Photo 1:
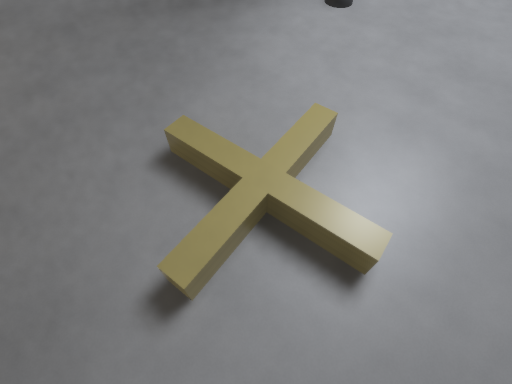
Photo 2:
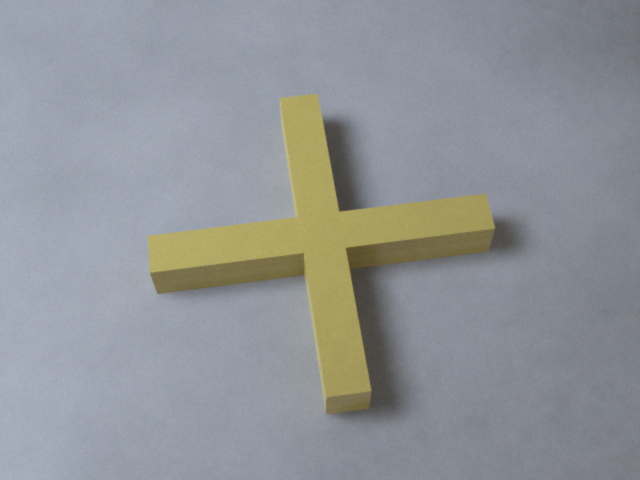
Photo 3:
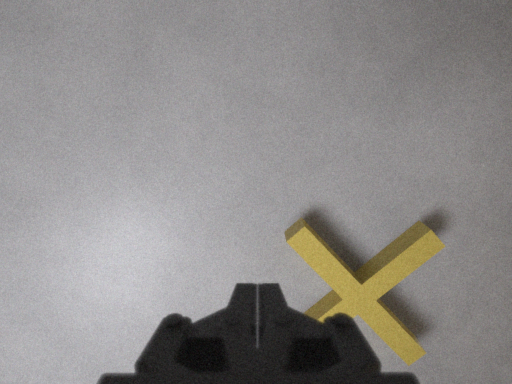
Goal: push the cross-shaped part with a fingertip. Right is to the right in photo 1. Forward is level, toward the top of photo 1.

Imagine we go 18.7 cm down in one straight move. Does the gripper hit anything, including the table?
Yes.
